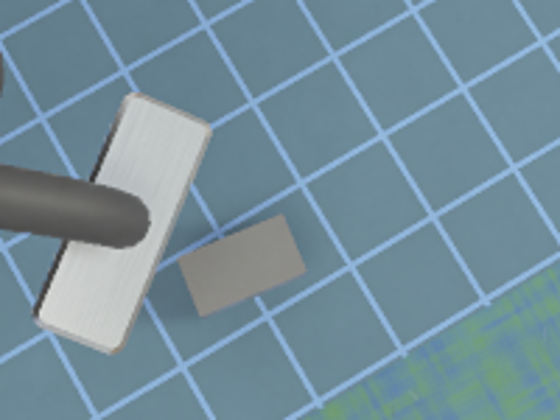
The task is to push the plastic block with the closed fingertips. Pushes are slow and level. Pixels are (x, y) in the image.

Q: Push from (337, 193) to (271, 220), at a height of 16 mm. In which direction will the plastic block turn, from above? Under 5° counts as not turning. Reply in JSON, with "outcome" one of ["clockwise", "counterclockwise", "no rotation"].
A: {"outcome": "counterclockwise"}
